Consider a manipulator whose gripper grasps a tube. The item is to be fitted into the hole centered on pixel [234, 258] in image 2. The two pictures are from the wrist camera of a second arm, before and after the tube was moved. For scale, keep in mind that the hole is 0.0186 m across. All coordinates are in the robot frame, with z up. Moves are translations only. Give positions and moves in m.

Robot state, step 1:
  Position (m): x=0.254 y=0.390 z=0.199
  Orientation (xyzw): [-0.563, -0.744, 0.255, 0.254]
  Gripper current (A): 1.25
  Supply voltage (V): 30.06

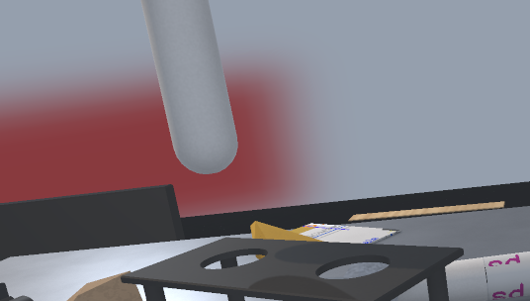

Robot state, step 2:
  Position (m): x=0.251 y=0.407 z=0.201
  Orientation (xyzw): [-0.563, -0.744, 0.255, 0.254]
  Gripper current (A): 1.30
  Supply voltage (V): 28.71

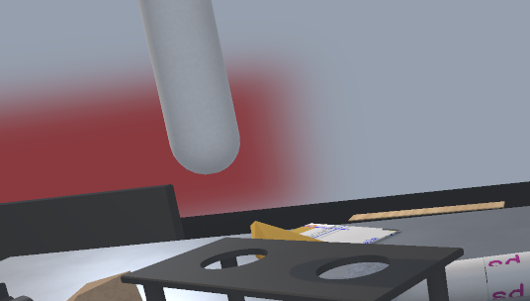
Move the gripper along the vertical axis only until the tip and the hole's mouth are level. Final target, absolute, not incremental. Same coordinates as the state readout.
x=0.251 y=0.407 z=0.177
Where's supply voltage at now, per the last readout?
28.71 V
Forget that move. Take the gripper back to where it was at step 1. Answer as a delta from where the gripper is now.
x=0.003 y=-0.017 z=-0.002
